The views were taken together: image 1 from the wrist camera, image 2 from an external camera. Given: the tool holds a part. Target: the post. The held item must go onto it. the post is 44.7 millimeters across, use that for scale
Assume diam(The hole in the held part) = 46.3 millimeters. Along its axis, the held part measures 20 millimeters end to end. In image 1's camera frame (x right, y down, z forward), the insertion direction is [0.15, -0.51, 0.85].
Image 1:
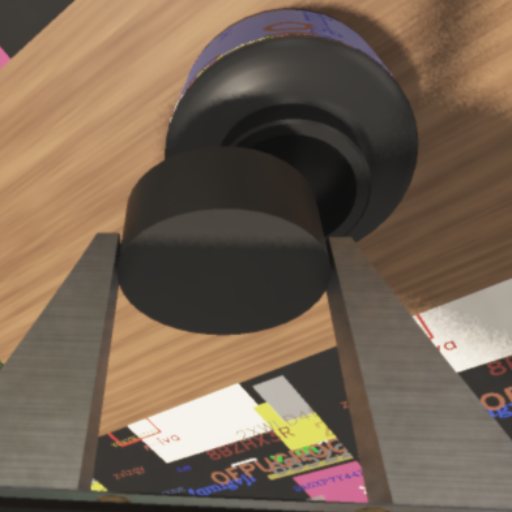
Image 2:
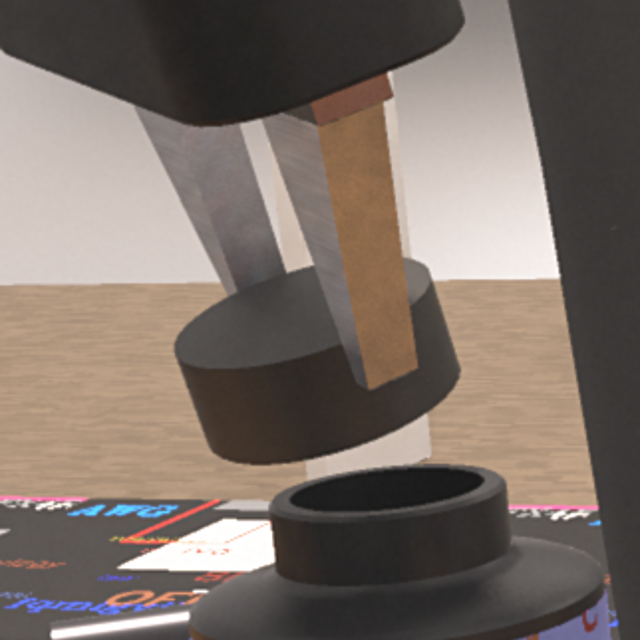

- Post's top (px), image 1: [289, 193]
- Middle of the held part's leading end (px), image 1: [220, 218]
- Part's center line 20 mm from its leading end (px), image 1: [222, 280]
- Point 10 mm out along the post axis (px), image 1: [291, 212]
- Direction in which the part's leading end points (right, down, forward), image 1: [0.05, -0.71, 0.70]
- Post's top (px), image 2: [387, 489]
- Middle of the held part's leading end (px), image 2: [335, 404]
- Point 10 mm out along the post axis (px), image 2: [382, 437]
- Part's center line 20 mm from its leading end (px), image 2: [303, 311]
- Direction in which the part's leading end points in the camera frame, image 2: [0.21, 0.88, 0.42]
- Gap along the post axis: 14.2 mm
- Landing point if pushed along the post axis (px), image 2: [343, 475]
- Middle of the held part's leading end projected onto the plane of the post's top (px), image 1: [223, 192]
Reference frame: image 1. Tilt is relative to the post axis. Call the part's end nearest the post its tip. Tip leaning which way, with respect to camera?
Toward the camera.
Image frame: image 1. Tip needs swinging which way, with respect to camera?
Away from the camera.
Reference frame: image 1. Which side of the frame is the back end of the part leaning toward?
Right
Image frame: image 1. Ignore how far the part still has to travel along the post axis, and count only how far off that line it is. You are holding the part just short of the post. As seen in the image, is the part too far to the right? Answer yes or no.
No
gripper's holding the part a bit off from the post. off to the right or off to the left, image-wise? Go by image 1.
to the left
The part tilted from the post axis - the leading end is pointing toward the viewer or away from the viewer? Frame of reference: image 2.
Away
